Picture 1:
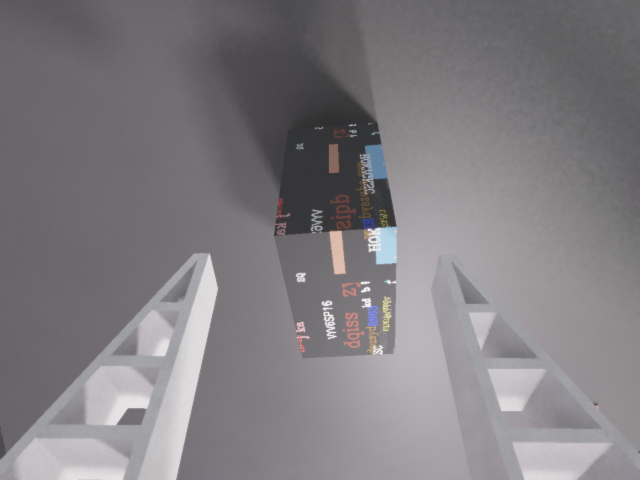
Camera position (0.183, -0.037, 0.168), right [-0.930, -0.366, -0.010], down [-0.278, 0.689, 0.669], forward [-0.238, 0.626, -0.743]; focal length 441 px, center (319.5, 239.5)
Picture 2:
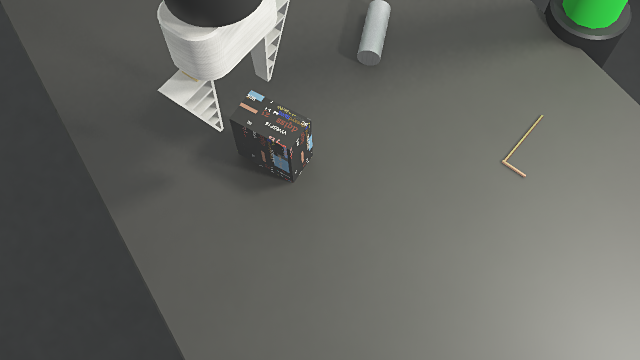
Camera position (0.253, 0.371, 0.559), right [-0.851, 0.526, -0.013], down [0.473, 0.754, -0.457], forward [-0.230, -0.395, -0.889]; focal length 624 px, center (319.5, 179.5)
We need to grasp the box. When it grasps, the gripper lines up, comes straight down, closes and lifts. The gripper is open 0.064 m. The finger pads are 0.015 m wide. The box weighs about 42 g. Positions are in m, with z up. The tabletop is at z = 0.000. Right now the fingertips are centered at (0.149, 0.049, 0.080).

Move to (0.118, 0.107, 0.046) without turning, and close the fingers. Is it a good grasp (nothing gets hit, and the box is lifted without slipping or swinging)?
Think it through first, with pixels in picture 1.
Open fingertips: (267, 318) and (410, 319)
Their height above the table: 0.046 m
Way in: clear.
The fingers overlap it by 0.021 m from their tips.
Width at the pads: 0.037 m
Once gripped, the pads press on it head-on.
Weight: about 42 g
Center of mass: (340, 239), 0.033 m horizontally from the middle of where it's gripped
The pads can hold that.
Answer: Yes
